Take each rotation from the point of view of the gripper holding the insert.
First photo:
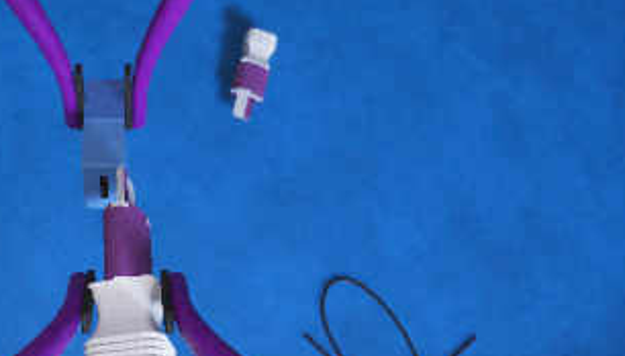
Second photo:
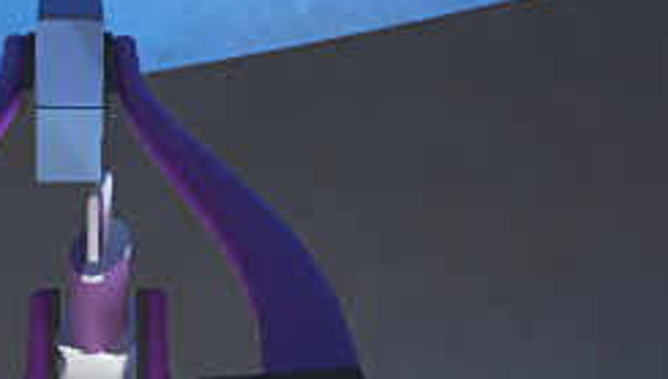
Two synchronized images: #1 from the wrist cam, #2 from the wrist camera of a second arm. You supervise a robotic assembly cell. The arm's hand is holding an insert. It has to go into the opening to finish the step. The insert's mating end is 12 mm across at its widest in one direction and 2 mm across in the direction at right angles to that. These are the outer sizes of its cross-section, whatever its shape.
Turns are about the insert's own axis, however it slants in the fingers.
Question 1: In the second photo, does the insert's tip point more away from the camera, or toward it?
toward

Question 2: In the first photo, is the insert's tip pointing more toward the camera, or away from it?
away

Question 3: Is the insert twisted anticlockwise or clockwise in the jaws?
anticlockwise
